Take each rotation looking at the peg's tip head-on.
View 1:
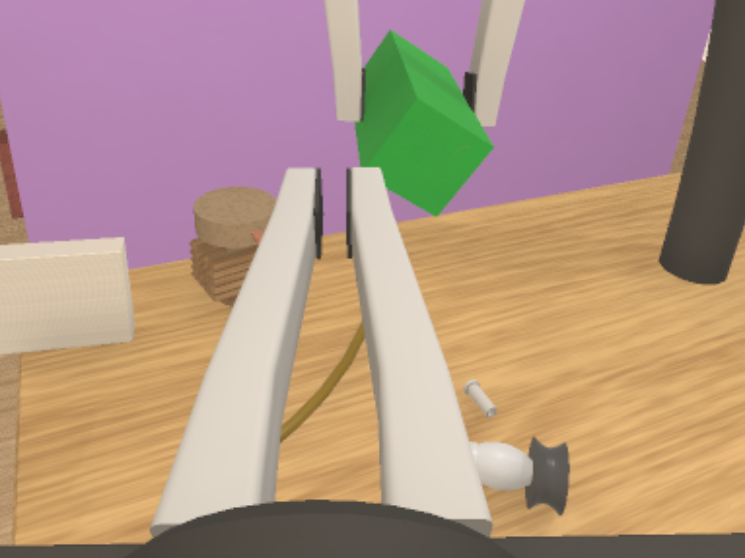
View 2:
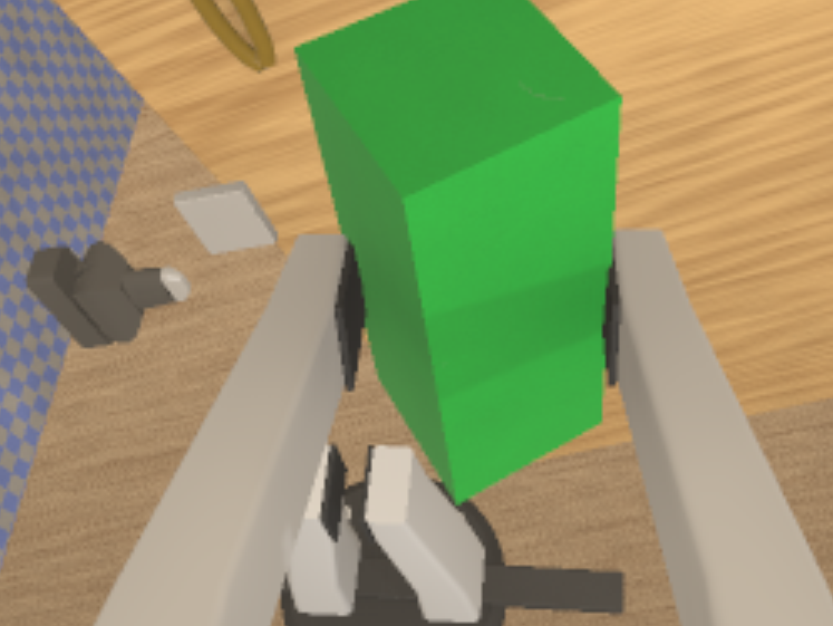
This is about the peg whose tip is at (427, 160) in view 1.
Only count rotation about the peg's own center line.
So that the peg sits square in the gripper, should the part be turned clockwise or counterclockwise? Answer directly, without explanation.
counterclockwise
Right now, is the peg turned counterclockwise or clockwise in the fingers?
clockwise
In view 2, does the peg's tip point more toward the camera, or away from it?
away
